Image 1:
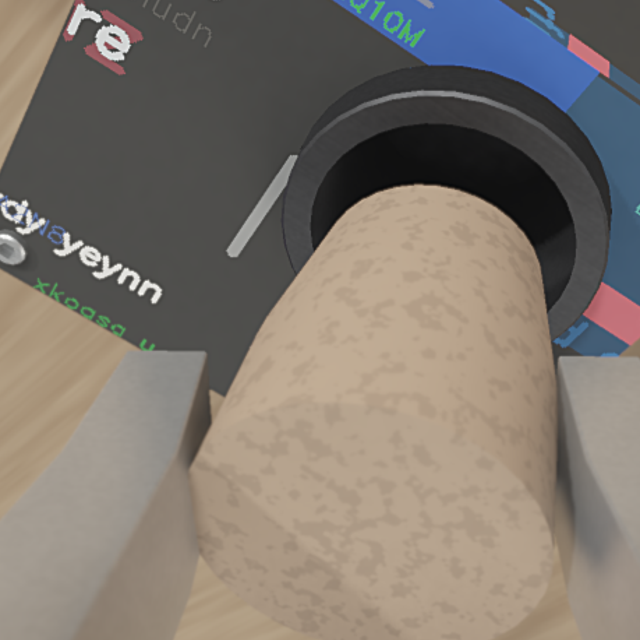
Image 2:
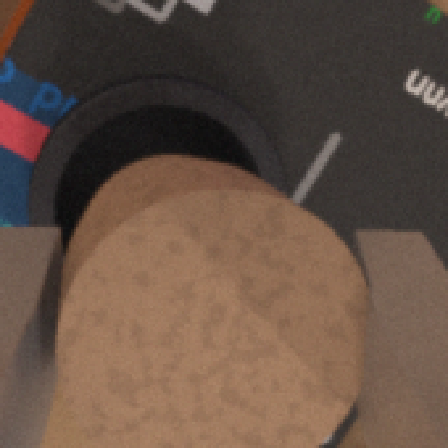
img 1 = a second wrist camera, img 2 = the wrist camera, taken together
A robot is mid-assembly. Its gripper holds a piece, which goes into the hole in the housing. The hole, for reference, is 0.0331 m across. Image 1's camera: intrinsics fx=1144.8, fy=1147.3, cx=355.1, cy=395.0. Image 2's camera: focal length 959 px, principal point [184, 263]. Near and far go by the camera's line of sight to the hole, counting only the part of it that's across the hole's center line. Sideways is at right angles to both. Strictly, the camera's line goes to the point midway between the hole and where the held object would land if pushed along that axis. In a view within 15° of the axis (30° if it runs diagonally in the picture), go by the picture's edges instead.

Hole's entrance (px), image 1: [440, 243]
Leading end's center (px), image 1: [430, 281]
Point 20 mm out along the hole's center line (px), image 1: [414, 346]
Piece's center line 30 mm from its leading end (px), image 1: [383, 465]
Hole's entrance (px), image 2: [161, 212]
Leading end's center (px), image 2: [169, 243]
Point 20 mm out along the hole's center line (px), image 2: [179, 248]
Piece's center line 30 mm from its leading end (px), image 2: [203, 314]
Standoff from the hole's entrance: 10 mm
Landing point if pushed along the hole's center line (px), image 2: [160, 224]
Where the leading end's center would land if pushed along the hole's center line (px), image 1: [442, 230]

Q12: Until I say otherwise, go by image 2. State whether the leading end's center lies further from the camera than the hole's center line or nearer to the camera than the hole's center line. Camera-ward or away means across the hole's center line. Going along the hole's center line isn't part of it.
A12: Further

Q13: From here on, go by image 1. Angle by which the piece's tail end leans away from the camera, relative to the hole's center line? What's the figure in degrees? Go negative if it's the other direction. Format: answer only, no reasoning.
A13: 0
